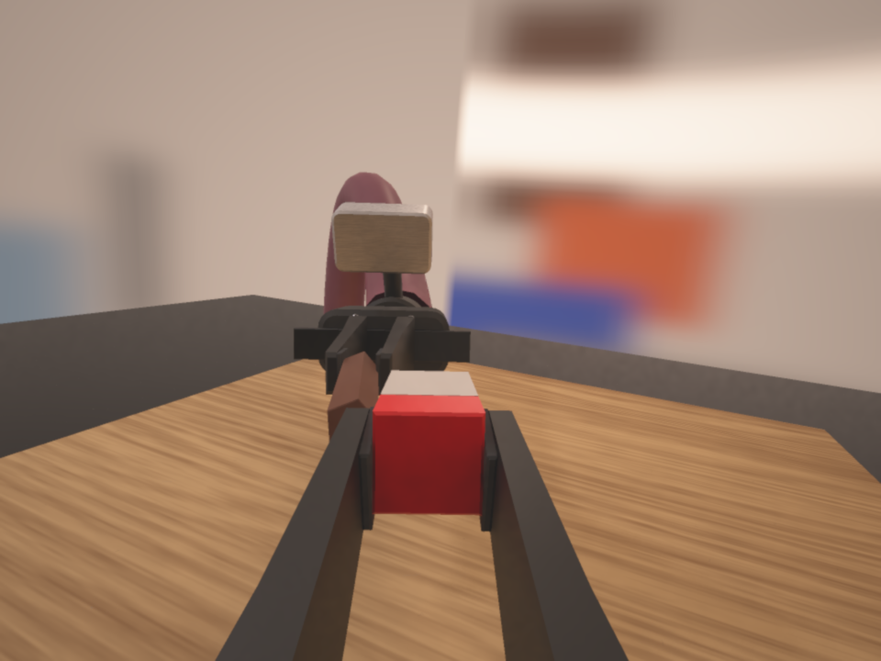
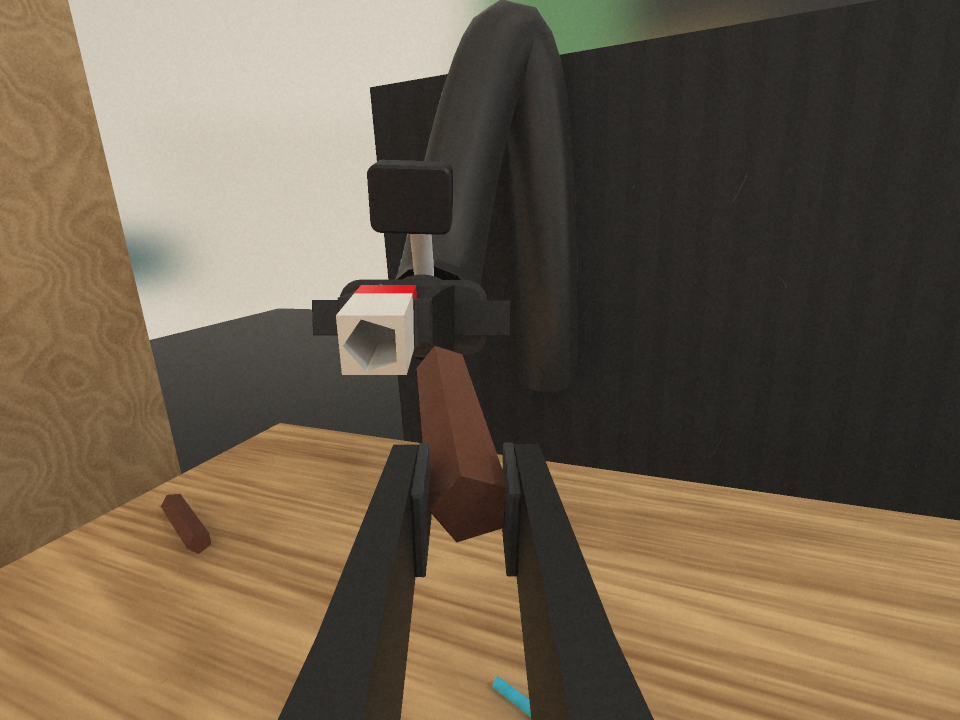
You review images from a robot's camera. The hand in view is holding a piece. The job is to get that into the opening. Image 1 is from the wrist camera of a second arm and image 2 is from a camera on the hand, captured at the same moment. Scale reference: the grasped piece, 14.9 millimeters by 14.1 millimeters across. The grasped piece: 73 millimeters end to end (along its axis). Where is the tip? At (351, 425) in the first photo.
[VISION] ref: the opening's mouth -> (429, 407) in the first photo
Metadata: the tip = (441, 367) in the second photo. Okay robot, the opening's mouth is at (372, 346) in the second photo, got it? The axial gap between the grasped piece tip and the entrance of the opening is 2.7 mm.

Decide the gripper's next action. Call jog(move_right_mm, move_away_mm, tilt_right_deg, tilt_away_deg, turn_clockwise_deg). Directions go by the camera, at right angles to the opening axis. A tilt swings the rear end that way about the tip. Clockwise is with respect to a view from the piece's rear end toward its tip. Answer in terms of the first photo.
jog(19.1, -12.3, 7, 0, -3)
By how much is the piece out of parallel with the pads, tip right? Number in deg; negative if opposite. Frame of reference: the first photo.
7
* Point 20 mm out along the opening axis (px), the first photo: (429, 390)
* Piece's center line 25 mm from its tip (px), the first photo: (354, 399)
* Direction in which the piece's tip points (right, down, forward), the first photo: [0.13, 0.15, -0.98]
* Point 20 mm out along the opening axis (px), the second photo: (359, 371)
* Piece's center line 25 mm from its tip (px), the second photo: (448, 400)
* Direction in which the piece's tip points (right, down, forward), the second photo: [-0.14, -0.35, 0.93]
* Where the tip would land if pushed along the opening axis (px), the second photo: (441, 364)
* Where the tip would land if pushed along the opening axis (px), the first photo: (349, 428)
